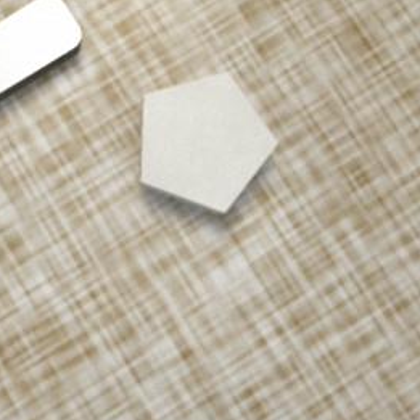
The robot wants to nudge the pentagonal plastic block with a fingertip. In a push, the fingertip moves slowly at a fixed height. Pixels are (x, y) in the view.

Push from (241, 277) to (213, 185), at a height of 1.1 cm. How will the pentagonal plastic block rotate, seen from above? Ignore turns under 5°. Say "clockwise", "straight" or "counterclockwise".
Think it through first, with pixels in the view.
In the view, it goes mostly up.
The center of mass is at (199, 143).
The push's line passes through the center of mass.
Pushing up, through the center of mass, slides it with almost no turn.
Answer: straight
